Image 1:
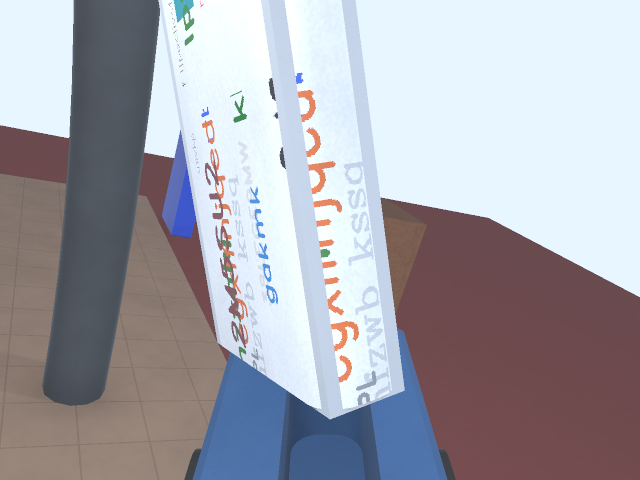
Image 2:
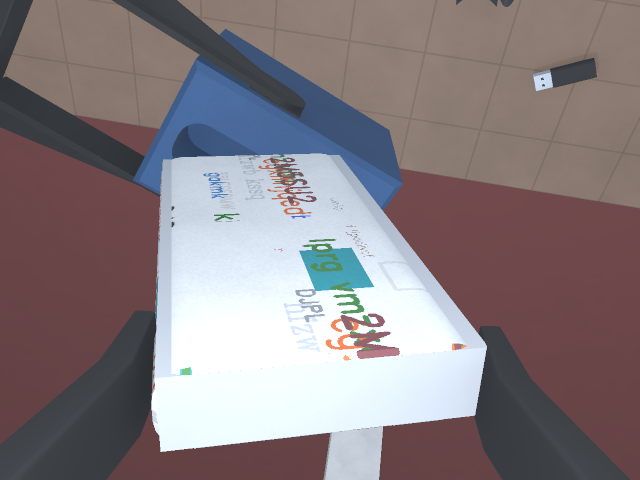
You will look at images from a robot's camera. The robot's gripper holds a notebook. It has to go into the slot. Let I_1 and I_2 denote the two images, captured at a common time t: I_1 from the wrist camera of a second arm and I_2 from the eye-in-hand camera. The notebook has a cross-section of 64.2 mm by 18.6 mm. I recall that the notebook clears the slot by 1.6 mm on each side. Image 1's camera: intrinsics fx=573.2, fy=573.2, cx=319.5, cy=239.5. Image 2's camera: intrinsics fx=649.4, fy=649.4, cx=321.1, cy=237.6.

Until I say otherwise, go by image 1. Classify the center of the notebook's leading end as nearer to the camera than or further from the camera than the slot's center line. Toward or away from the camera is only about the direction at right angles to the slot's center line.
nearer
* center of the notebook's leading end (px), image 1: (295, 362)
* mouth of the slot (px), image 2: (253, 182)
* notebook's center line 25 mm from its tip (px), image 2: (260, 204)
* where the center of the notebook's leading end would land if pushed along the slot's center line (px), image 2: (257, 162)
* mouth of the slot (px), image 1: (328, 419)
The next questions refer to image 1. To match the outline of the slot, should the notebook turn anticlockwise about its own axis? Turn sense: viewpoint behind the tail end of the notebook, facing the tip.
no
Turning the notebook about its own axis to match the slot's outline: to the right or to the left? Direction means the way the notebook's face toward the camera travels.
left
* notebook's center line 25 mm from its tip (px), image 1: (279, 258)
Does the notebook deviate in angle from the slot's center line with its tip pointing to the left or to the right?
right
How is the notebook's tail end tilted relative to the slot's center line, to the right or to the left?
left
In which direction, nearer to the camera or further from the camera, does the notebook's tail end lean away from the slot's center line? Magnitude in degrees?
10.4 deg further
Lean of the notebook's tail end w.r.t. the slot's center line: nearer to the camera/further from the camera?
further
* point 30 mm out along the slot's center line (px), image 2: (243, 213)
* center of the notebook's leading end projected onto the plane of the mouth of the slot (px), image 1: (296, 426)
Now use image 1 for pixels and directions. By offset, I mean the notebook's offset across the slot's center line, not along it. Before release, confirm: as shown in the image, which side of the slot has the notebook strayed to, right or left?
Left
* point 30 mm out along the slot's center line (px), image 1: (328, 308)
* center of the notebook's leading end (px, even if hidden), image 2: (252, 179)
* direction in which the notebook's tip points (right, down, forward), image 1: [0.14, 0.98, 0.14]
